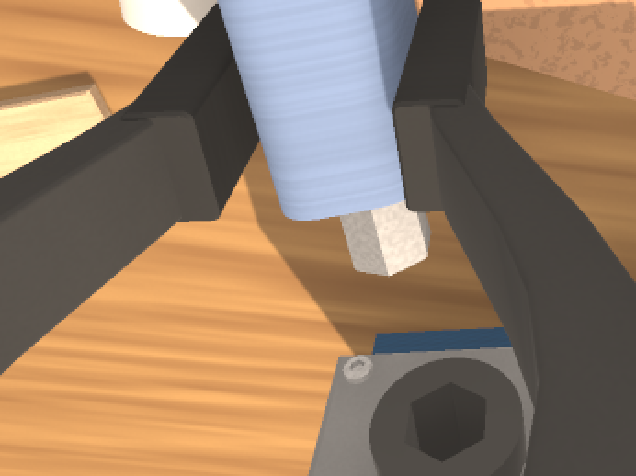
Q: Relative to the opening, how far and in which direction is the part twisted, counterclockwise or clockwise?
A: It's twisted 3.7° counterclockwise.
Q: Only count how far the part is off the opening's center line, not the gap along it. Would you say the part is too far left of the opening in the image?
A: Yes
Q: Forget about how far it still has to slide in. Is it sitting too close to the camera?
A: No
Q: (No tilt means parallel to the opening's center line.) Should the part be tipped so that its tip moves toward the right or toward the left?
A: Its tip should move toward the left.
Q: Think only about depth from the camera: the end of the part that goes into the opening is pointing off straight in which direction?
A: Toward the camera
